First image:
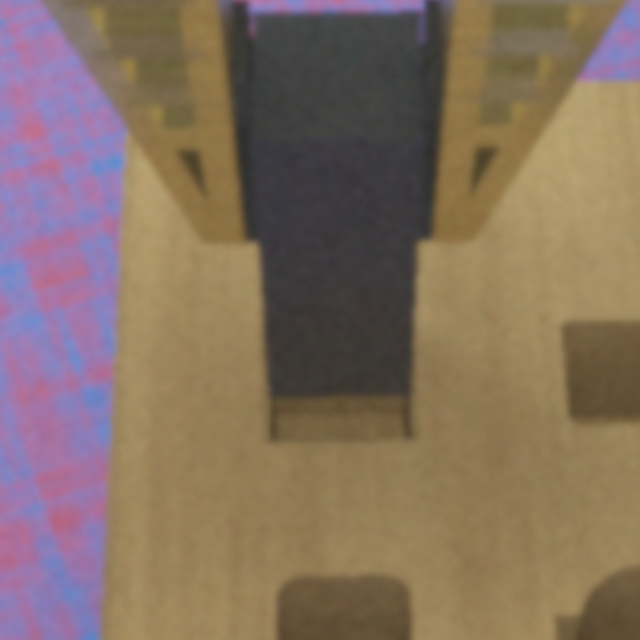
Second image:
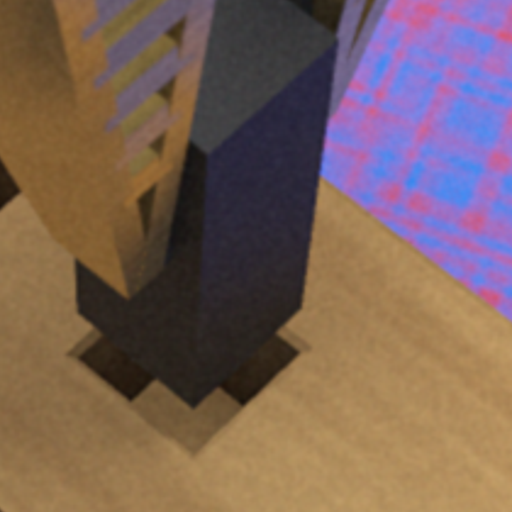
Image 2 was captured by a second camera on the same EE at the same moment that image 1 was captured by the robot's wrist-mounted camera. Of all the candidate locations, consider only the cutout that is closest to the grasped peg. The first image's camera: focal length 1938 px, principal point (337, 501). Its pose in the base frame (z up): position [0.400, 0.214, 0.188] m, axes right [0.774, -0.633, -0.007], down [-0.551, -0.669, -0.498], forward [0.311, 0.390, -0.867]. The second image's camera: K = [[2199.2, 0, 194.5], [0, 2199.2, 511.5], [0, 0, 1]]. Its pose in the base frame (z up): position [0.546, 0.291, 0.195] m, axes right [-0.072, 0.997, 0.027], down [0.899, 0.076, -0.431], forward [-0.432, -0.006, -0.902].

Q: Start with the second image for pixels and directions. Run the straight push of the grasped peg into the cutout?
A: Yes. It's lined up and straight, so slide it straight in.
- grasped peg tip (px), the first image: (339, 338)
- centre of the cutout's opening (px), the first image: (339, 375)
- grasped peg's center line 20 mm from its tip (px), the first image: (338, 190)
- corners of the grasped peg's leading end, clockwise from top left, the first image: (269, 281), (408, 280), (412, 396), (268, 398)
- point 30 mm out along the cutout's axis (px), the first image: (337, 156)
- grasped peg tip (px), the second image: (189, 310)
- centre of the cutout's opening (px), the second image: (189, 351)
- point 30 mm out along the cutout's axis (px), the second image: (200, 127)
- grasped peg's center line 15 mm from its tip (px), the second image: (194, 201)
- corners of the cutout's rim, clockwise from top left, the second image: (76, 354), (185, 255), (301, 348), (194, 451)
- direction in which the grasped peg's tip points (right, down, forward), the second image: [-0.03, 0.43, 0.90]
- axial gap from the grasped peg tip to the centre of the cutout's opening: 6 mm
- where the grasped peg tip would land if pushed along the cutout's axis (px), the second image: (187, 350)
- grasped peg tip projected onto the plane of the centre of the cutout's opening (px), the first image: (340, 377)
